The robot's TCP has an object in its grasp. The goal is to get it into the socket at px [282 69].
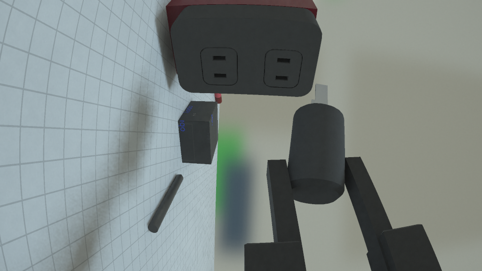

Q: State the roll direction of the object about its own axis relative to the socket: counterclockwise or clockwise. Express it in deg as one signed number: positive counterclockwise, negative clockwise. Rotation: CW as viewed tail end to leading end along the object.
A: 0
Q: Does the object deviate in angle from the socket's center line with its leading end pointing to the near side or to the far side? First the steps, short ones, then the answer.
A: If it were straight, the object would be seen about 39° from end-on
It's seen about 47° from end-on
Its tail end leans 47 - 39 = 8° to the far side, so its leading end points to the near side
So: Near side
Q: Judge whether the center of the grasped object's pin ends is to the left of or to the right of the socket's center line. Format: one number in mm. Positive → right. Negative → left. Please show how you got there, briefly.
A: Leading end at (319, 92), socket at (282, 69)
Gap along the axis ≈ 22.0 mm
Pushed straight in, it lands at (313, 70)
Its miss has a component of 29.8 px right
Scale that way ≈ 1.64 px/mm
Offset = 29.8 / 1.64 = 18.2 mm
So: 18.2
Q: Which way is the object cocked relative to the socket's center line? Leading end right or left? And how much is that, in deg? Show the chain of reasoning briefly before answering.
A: Leading end at (319, 92)
50 mm back along its center line: (315, 177)
If it were straight, that would be at (335, 168)
The difference has a component of 21.0 px left
At about 2.31 px/mm, that's 21.0 / 2.31 = 9.1 mm
Its tail end leans asin(9.1 / 50) = 10° that way, so its leading end points right
So: 10° right
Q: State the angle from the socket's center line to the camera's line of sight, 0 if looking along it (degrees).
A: 33
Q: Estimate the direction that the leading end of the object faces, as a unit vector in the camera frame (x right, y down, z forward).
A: [0.20, -0.83, 0.52]
